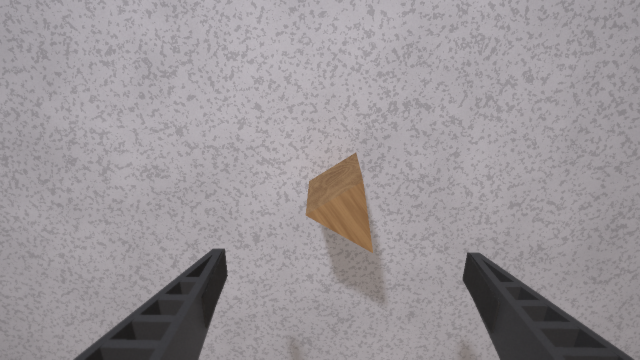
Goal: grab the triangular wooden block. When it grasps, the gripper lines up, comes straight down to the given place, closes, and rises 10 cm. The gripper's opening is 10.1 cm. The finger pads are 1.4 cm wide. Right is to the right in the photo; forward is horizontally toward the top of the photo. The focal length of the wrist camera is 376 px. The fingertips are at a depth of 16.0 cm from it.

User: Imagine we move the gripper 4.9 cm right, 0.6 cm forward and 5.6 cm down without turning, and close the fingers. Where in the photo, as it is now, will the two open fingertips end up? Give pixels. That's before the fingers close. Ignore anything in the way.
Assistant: (338, 194) and (520, 197)

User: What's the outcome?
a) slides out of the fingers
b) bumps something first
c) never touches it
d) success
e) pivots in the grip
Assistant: b
